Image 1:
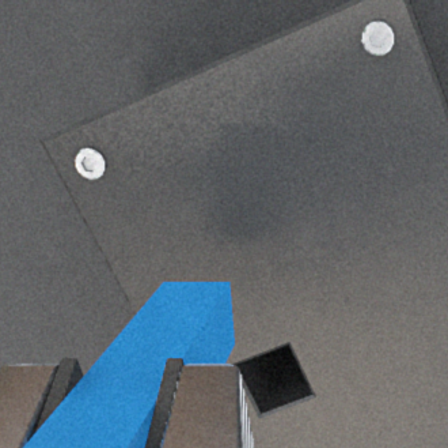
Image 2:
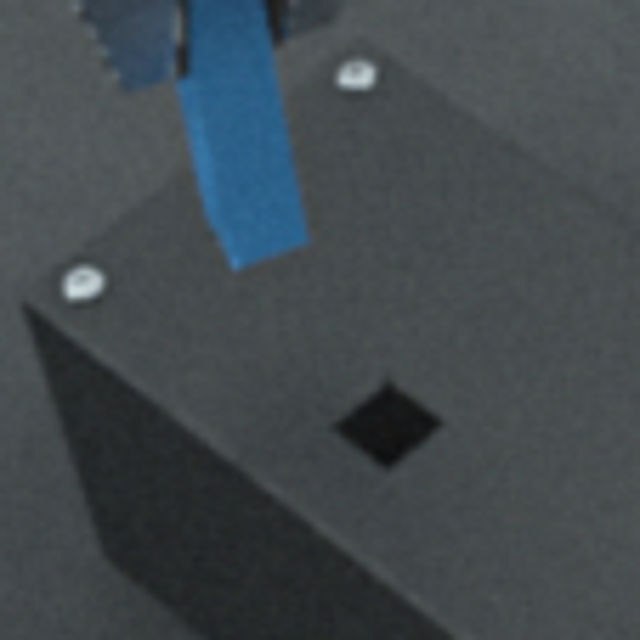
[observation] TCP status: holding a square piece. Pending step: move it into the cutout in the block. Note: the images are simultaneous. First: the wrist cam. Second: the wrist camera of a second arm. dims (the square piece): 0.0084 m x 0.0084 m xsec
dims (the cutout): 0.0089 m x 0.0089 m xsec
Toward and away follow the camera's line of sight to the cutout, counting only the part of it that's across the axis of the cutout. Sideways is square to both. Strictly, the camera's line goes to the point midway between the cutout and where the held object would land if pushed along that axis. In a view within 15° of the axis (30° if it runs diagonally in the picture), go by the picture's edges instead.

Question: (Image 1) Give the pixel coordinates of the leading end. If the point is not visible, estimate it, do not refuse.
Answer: [199, 313]
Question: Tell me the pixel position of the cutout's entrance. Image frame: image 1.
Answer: [274, 380]
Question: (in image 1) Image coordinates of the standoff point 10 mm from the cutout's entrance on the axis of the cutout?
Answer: [264, 407]
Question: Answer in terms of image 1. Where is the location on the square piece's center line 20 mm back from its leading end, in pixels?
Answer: [162, 370]
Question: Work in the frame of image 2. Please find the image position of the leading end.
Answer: [257, 229]
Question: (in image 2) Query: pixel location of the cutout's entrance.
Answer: [388, 422]
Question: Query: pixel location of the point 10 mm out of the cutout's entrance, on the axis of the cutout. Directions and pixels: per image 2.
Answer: [378, 366]
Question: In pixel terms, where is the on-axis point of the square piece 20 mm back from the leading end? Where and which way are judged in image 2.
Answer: [230, 99]
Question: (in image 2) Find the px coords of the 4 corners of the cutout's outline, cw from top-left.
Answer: [331, 424], [388, 377], [445, 419], [387, 467]
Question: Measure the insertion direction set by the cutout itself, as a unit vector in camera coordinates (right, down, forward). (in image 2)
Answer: [0.00, 0.51, 0.86]
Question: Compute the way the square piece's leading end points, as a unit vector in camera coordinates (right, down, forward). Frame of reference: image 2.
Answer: [-0.01, 0.51, 0.86]
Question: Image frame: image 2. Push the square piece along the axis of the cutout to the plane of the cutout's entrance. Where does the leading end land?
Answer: [279, 335]
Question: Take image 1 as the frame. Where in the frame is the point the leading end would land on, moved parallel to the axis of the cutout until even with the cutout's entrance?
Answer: [225, 274]
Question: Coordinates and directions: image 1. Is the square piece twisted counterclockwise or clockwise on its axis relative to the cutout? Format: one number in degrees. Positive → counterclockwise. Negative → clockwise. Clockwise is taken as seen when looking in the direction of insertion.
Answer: -22
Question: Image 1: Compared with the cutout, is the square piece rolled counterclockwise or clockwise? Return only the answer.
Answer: Clockwise
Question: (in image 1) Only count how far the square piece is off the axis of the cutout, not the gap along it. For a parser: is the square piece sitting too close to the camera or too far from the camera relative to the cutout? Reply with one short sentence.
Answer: It is too close to the camera.
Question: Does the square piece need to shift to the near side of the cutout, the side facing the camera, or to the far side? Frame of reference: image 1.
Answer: far
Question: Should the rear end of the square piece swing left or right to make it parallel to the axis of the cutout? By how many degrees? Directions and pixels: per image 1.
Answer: 0°
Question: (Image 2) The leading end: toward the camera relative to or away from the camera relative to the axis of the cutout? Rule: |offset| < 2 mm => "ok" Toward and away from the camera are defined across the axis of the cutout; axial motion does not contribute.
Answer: Away
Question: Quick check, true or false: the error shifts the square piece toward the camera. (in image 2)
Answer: False
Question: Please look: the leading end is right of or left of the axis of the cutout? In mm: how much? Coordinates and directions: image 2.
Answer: 10.0 mm left
